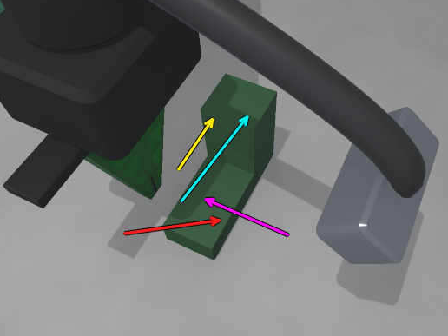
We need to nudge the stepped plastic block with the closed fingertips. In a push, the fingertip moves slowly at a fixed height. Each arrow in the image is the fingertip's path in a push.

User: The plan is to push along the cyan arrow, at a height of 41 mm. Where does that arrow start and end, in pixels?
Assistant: From (181, 200) to (247, 117)

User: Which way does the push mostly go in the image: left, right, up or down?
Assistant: up

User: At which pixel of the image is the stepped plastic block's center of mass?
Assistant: (230, 159)

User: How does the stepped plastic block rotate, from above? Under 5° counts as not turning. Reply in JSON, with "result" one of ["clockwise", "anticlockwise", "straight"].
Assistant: {"result": "straight"}
